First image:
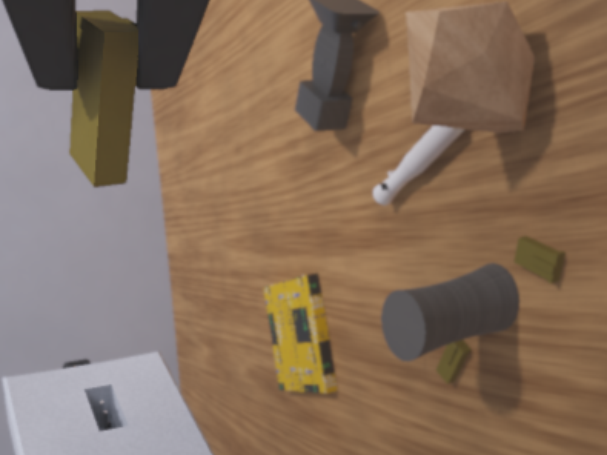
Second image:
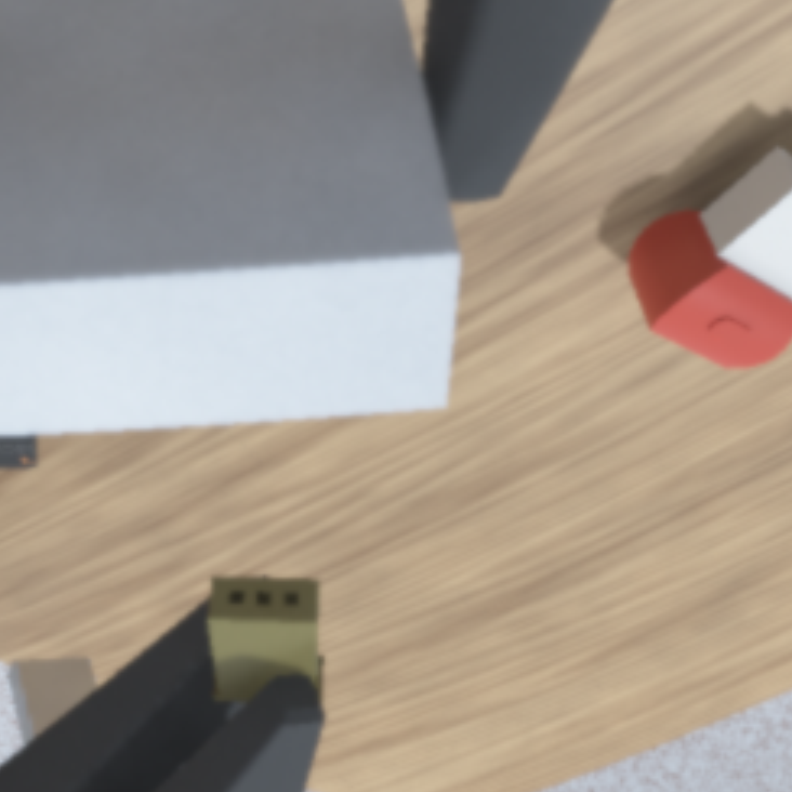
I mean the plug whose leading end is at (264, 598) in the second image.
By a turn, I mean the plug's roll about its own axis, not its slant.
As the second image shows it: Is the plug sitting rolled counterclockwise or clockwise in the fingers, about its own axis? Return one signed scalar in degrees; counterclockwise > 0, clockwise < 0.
-21
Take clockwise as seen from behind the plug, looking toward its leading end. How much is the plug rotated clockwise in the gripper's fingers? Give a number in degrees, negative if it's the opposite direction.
-21
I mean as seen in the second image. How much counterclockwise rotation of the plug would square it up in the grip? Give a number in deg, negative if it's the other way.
21
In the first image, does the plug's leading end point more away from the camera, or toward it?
Away
